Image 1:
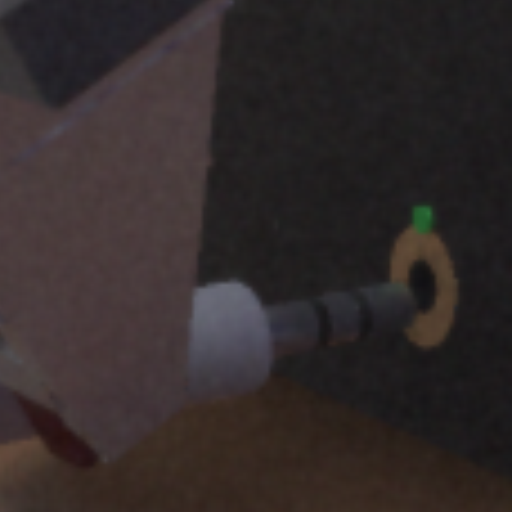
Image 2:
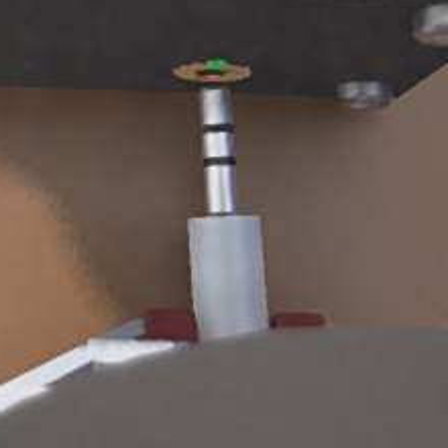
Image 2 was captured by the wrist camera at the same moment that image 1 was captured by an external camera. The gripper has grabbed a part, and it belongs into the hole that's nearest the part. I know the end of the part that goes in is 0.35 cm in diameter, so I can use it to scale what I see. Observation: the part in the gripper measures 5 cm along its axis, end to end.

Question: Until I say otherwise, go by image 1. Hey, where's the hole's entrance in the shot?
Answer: [422, 286]
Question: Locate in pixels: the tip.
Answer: [407, 304]
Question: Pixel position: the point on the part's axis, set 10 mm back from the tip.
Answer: [289, 327]
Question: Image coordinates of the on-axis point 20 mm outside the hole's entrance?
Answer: [171, 312]
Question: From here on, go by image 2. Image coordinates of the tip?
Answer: [214, 87]
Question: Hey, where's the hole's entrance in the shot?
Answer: [212, 72]
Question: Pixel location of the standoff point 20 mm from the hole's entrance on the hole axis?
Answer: [213, 261]
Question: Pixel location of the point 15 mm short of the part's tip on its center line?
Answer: [224, 226]
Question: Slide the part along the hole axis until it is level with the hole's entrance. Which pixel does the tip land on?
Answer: [213, 75]
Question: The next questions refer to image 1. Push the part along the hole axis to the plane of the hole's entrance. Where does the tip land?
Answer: [424, 303]
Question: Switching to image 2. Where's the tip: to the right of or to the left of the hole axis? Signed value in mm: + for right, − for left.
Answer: 0.2
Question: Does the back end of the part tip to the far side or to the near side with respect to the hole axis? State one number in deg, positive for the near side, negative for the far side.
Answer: -4
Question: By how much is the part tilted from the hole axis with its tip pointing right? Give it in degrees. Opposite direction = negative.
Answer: -4
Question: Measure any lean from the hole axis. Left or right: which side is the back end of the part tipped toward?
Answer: Right
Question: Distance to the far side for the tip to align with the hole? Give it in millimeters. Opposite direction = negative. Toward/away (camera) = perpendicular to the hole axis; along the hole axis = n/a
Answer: -1.2
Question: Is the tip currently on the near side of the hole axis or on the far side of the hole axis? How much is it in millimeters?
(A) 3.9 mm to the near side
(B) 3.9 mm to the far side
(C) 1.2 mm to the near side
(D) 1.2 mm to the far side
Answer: D
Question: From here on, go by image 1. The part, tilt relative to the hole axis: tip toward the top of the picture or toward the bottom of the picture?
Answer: up
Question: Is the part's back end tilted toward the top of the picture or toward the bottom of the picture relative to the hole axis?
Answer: down
